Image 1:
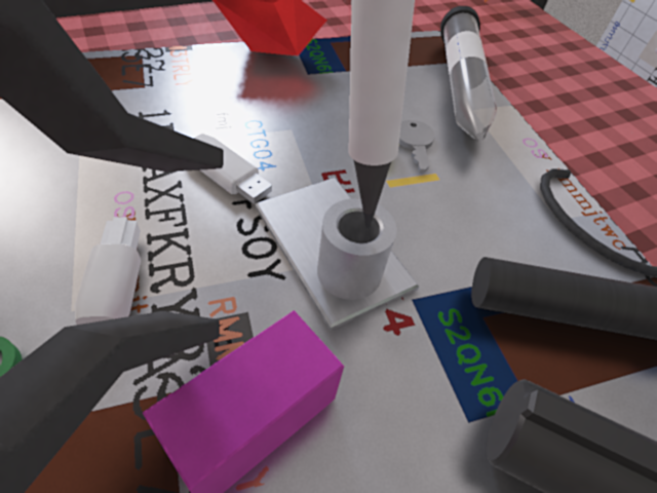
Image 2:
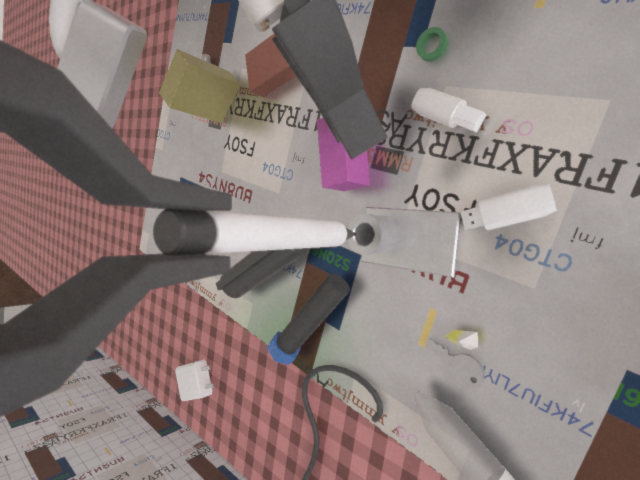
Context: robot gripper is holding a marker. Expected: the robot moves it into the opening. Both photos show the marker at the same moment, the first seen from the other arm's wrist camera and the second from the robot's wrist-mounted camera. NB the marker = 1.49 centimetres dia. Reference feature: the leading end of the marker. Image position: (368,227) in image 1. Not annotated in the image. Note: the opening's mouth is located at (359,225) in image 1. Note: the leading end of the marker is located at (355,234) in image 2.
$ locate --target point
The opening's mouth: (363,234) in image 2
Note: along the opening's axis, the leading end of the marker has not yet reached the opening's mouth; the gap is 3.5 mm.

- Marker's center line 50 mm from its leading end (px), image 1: (377,88)
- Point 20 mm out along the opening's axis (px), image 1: (368,185)
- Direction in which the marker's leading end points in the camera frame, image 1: [0.01, 0.72, 0.70]
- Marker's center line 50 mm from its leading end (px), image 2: (319,233)
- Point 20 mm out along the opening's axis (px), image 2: (346,234)
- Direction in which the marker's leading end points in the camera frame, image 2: [0.47, -0.01, 0.88]
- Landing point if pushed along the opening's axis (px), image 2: (358,234)
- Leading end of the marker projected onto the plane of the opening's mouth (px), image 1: (366,233)
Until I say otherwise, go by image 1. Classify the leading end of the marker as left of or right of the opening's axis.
Right
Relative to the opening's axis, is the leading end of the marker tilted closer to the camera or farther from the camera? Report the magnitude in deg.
Closer, 7 degrees
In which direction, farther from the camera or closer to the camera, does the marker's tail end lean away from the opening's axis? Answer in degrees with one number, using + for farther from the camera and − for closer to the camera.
7
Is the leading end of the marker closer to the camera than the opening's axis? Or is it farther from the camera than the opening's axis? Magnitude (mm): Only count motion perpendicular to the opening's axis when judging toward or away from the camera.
Closer, 3 mm
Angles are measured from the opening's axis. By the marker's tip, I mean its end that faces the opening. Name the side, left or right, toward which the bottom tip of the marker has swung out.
right
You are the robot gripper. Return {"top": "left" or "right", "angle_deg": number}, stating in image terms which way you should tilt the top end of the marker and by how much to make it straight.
{"top": "right", "angle_deg": 7}
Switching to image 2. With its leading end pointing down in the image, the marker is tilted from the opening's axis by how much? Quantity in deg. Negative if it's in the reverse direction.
0
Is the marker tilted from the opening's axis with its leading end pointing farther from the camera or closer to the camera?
Farther
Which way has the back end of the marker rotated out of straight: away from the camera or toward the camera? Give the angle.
Toward the camera, 10°
